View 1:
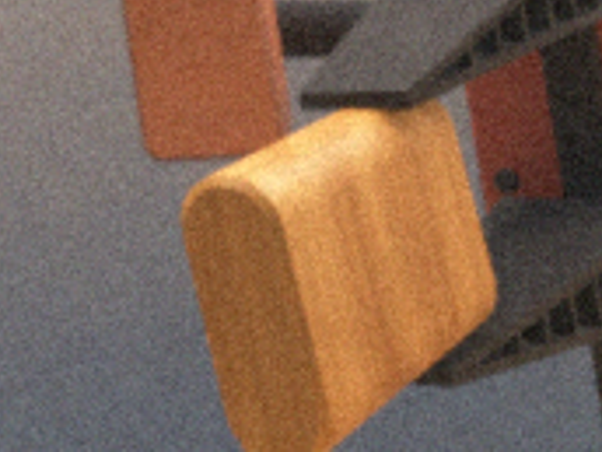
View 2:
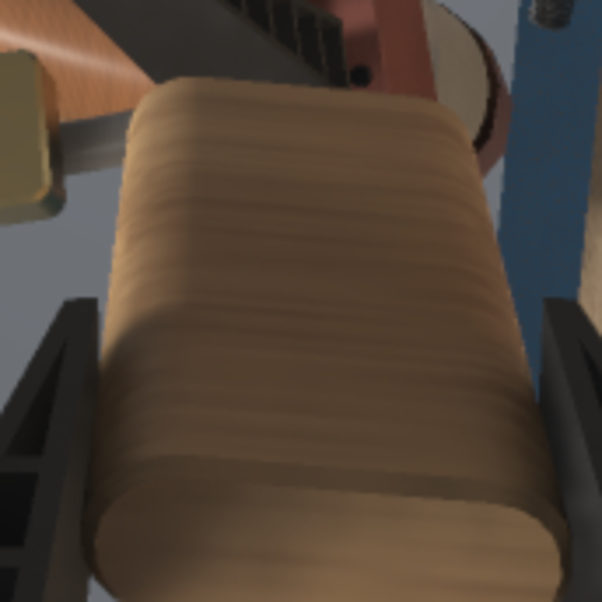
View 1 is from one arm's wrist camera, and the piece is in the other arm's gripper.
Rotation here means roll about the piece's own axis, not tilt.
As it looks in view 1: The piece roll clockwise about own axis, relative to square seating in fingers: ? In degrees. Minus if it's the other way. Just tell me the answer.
-6.0
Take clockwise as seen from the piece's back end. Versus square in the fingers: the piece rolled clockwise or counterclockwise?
clockwise
